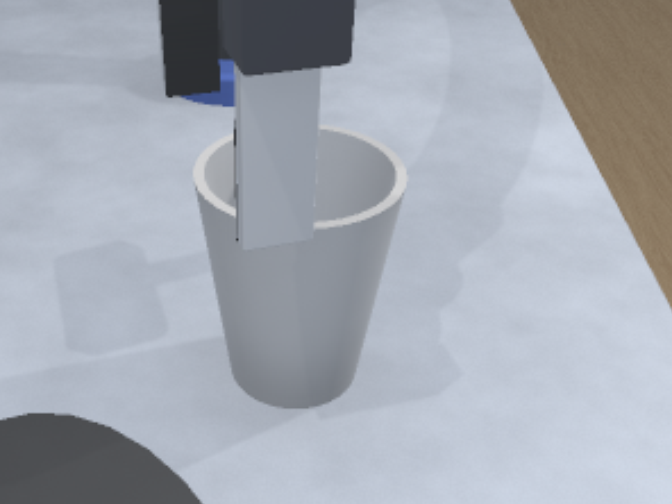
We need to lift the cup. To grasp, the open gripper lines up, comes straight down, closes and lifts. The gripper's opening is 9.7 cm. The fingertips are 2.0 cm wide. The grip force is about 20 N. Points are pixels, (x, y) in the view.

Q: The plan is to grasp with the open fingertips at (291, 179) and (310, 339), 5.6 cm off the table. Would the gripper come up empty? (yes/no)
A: no
